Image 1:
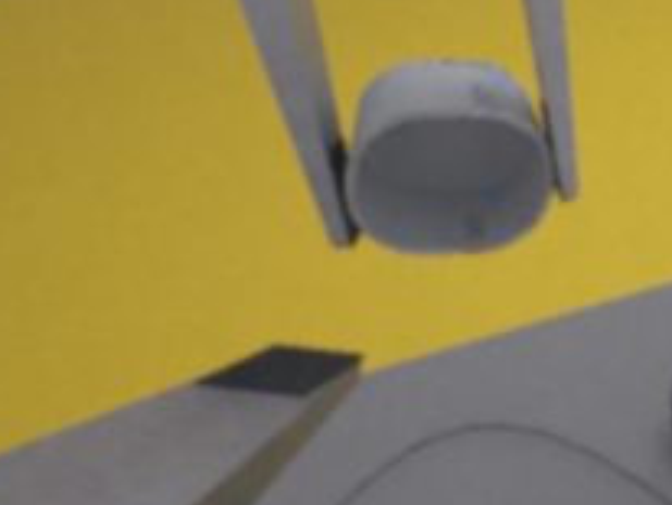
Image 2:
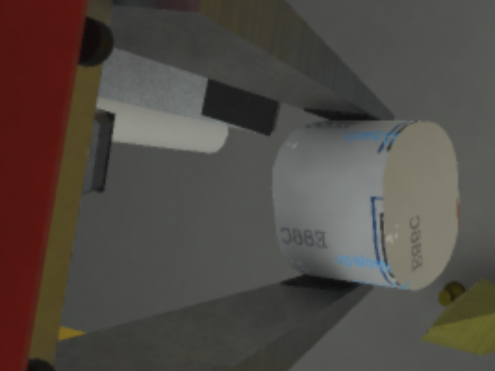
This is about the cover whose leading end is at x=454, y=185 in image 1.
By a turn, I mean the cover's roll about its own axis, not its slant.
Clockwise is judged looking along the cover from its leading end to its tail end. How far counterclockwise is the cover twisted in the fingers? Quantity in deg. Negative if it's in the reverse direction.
-13
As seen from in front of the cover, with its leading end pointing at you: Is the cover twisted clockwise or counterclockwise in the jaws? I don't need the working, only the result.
Clockwise
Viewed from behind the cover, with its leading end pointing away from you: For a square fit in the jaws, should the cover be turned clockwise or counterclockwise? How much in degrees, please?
Clockwise, 13°
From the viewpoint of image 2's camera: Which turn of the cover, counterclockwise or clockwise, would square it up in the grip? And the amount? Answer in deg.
Clockwise, 13°
